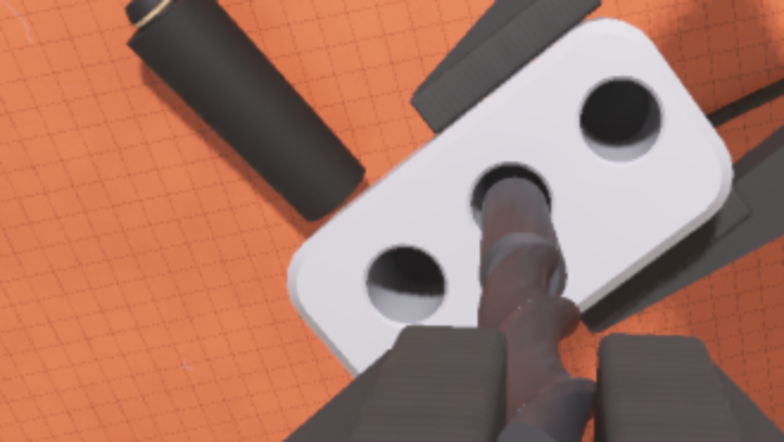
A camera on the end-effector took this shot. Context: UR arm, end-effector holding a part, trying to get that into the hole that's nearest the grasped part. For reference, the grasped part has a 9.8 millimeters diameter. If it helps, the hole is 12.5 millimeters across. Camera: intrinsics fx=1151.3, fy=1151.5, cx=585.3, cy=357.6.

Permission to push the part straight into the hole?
No. Swing the part's tail end 4 degrees left, pivoting on its leading end. Then guide it straight in.
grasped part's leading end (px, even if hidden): (514, 209)
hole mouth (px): (511, 205)
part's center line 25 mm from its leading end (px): (518, 238)
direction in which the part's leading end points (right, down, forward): [-0.08, -0.28, 0.96]
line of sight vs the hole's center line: 10 degrees
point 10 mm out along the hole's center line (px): (507, 217)
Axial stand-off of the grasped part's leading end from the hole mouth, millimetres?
Unclear when looking along the axis: roughly 0 to 19 mm. A look from the side would settle it.
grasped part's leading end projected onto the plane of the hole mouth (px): (515, 206)
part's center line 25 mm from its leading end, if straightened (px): (506, 242)
